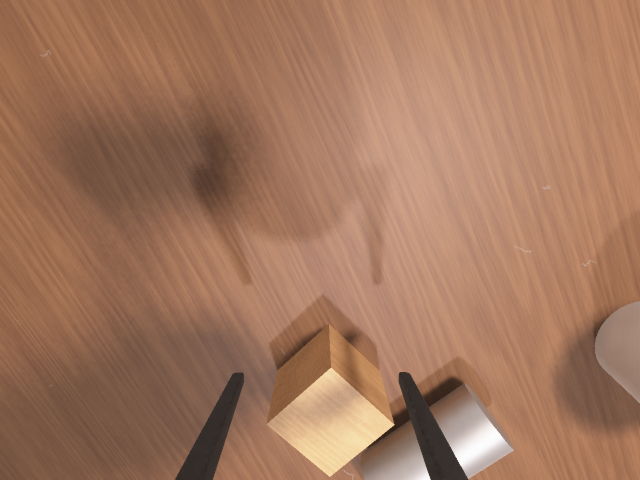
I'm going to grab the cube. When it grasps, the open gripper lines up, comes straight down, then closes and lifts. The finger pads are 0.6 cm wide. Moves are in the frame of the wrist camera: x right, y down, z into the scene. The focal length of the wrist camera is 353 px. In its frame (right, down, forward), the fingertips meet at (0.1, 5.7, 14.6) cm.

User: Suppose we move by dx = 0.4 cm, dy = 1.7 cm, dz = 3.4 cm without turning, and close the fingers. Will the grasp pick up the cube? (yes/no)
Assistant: no

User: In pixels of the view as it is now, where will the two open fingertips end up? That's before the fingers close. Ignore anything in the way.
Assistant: (265, 385) and (391, 385)

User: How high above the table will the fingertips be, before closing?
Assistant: 2.3 cm

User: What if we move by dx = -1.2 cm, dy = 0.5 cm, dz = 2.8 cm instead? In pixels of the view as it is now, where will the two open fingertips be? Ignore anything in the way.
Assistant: (232, 365) and (362, 364)

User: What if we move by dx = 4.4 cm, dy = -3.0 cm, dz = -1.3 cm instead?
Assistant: (353, 310) and (524, 310)

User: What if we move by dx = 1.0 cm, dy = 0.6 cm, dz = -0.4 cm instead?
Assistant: (267, 395) and (425, 395)

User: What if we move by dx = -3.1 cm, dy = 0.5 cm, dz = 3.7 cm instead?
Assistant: (199, 359) and (323, 359)
